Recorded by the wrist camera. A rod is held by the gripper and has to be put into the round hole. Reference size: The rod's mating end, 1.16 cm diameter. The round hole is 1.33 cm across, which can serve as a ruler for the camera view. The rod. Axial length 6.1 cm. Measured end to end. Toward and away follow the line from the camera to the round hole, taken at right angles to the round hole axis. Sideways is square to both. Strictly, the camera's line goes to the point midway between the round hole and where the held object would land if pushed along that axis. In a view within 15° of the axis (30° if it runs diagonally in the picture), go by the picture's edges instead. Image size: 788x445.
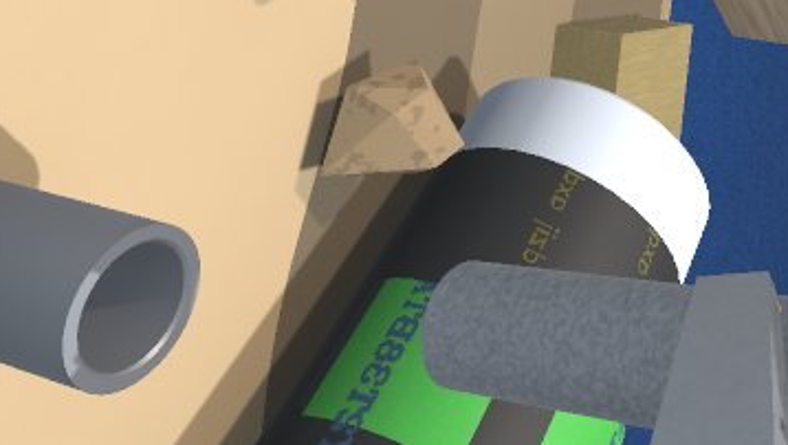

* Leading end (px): (452, 322)
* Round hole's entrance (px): (136, 307)
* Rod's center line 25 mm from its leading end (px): (664, 354)
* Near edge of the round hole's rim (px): (91, 296)
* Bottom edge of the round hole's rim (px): (104, 374)
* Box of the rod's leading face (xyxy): [421, 276, 481, 368]
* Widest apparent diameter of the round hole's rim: 146 px
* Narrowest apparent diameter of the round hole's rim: 85 px
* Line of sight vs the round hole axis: 48°
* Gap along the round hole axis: 36 mm
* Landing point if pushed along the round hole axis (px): (173, 246)
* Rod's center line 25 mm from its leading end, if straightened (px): (686, 385)
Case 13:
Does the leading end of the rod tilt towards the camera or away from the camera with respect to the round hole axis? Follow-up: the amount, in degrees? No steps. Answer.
Away, 14°
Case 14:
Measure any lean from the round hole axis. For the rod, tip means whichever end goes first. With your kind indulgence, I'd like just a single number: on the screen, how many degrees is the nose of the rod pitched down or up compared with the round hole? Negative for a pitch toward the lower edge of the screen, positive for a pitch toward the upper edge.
-4°
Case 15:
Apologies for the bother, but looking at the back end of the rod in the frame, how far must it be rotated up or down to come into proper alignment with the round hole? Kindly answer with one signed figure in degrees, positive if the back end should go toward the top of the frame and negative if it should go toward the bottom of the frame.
-4°
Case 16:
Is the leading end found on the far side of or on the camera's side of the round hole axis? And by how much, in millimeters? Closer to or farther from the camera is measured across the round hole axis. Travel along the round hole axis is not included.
Far side, 1 mm
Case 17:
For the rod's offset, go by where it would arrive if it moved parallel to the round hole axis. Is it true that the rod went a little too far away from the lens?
Yes
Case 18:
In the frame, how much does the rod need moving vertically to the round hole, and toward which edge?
7 mm, toward the bottom edge
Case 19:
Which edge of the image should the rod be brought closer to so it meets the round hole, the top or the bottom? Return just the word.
bottom
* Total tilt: 14°
